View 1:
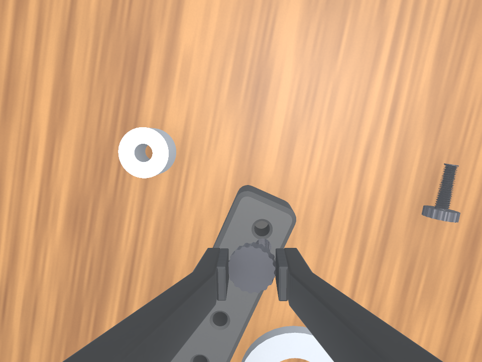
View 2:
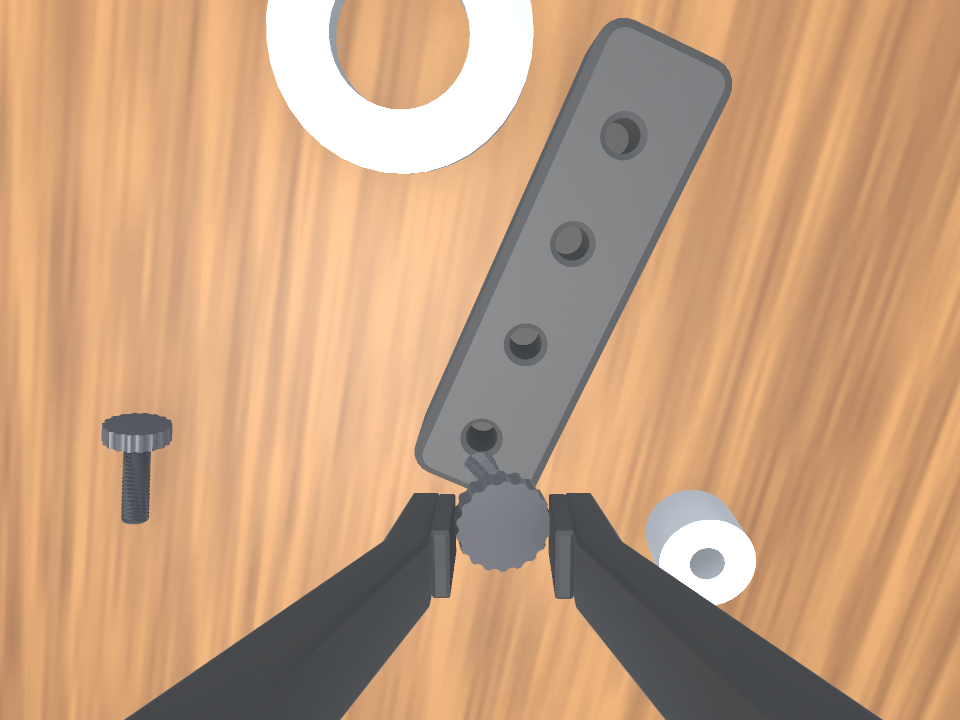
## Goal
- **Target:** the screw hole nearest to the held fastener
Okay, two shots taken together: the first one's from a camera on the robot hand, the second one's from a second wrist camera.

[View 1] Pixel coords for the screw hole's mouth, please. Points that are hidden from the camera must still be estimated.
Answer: (262, 229)
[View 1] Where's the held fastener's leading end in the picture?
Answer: (263, 246)
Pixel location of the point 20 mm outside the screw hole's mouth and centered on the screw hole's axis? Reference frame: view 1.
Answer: (263, 243)
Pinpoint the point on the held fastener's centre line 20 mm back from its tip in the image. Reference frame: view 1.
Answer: (253, 265)
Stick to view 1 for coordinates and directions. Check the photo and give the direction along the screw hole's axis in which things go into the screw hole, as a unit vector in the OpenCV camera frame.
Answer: [0.03, -0.12, 0.99]
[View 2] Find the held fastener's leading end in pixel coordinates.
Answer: (479, 466)
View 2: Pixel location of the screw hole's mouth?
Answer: (481, 438)
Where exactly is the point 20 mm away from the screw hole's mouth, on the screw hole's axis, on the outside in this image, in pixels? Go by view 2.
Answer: (478, 478)
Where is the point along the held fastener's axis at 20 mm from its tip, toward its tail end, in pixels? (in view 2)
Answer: (500, 516)
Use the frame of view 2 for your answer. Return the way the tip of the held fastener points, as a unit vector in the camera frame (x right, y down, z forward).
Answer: [-0.15, -0.24, 0.96]
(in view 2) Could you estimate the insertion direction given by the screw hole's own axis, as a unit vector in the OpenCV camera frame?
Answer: [0.03, -0.24, 0.97]
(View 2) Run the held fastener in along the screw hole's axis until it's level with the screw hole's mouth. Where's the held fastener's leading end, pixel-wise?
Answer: (482, 431)
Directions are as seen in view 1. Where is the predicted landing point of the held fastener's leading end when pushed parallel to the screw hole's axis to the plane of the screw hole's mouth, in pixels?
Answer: (261, 232)
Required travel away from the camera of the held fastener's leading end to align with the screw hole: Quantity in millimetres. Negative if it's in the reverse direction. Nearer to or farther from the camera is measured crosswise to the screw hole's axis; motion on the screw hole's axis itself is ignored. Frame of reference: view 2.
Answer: 1.5
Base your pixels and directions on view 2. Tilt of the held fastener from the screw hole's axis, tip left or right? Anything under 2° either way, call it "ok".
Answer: Left
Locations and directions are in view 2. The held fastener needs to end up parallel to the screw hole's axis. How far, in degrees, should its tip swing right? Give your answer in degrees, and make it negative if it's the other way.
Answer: 10
